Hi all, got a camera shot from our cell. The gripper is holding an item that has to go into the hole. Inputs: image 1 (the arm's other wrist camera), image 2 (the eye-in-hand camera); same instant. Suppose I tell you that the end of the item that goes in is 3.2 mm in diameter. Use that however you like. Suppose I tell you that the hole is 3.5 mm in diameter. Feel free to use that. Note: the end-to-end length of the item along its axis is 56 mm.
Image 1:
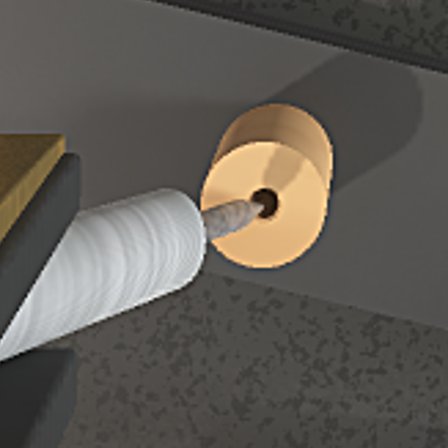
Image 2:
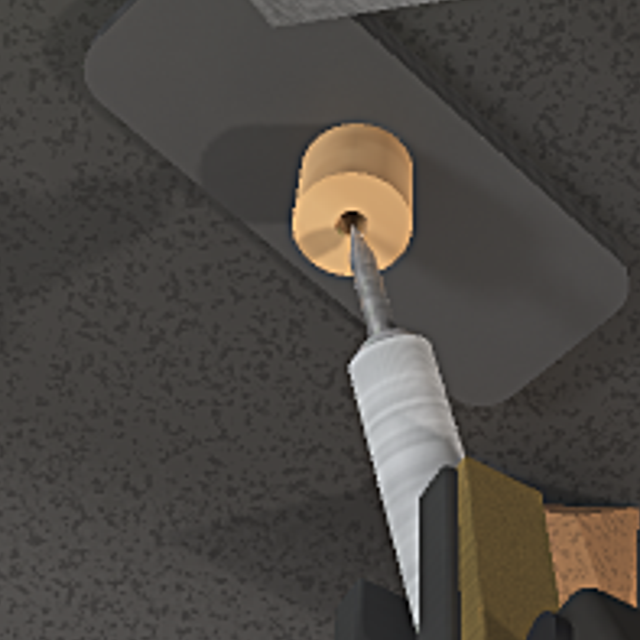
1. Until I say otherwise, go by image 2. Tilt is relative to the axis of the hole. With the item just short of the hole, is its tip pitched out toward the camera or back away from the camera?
Out toward the camera
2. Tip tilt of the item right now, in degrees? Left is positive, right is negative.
+18°
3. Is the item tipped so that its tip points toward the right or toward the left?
Its tip points toward the left.
